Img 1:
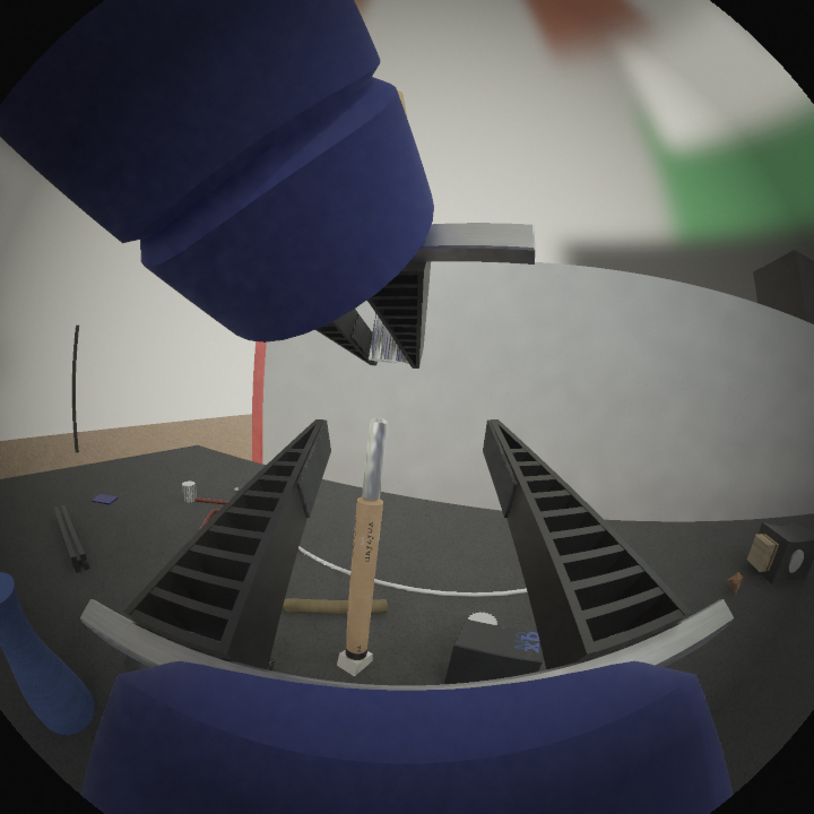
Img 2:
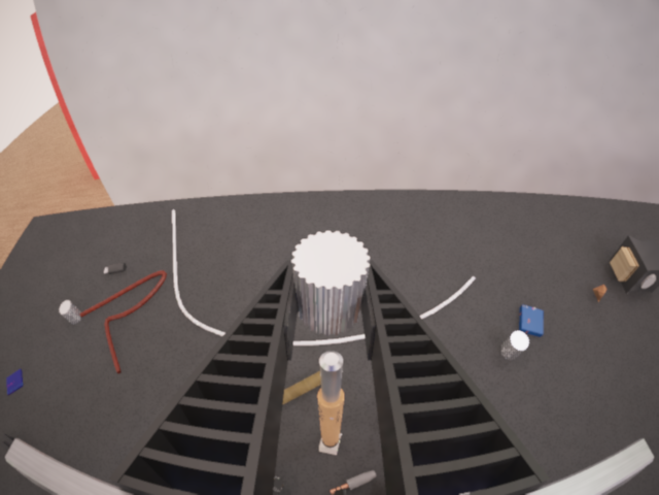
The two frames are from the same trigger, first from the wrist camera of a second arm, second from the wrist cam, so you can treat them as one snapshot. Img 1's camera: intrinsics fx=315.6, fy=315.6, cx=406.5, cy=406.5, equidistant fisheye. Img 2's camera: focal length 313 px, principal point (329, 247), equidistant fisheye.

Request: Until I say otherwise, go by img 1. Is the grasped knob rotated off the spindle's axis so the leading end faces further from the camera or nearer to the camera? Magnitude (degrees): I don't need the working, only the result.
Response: Further, 4°
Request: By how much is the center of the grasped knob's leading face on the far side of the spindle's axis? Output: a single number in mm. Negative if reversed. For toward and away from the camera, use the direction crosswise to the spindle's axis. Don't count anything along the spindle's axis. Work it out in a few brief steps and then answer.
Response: Img 1: leading end at (388, 361), spindle at (379, 418)
Img 2: leading end at (329, 307), spindle at (331, 358)
Let g be the gap along the axis, d the offset away from img 1's camera, and s the offset to the right in img 1
s ≈ 0.6 mm
In img 1 it looks 26.6 mm out along the axis: 1.0 g + 0.03 d = 26.6
In img 2 it looks 15.0 mm out along the axis: 0.46 g + 0.81 d + 0.36 s = 15.0
Solving: g = 26.5 mm, d = 3.2 mm
Answer: +3.2
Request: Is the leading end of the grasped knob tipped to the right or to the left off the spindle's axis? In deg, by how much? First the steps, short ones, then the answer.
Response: Leading end at (388, 361)
10 mm back along its center line: (391, 340)
If it were straight, that would be at (391, 340)
The difference has a component of 0.1 px to the left
At about 2.14 px/mm, that's 0.1 / 2.14 = 0.0 mm
Its rear end leans asin(0.0 / 10) = 0° that way
Answer: 0°
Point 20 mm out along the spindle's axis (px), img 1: (385, 374)
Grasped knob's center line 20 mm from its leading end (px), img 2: (330, 263)
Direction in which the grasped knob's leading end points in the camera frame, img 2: [-0.02, 0.70, 0.72]
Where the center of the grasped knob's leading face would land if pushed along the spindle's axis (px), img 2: (329, 351)
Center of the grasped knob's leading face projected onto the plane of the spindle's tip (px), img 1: (381, 418)
